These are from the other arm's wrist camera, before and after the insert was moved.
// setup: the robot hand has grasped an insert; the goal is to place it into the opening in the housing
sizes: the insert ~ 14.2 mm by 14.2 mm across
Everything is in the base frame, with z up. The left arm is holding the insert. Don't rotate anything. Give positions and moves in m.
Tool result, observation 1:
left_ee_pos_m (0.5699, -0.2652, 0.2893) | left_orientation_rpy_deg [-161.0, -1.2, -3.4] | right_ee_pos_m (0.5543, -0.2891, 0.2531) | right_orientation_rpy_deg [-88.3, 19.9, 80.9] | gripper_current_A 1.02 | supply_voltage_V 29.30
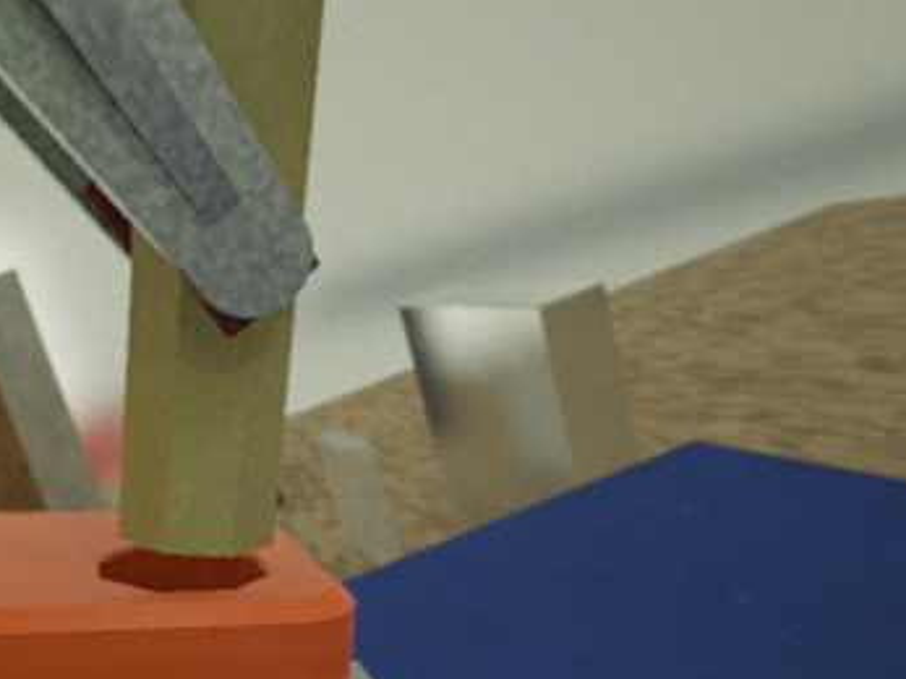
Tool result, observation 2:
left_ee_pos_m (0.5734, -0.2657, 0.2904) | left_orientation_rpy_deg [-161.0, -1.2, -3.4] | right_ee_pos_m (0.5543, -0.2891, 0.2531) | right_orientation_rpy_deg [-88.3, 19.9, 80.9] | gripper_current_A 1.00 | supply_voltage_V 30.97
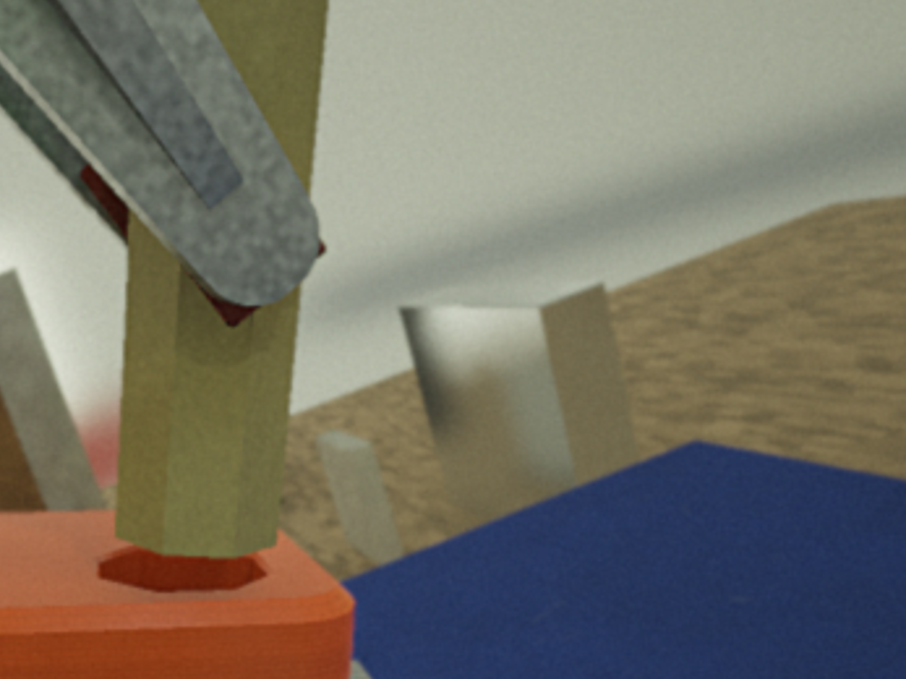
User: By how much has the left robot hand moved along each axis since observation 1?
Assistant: (0.0035, -0.0005, 0.0011)
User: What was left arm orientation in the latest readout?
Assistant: [-161.0, -1.2, -3.4]
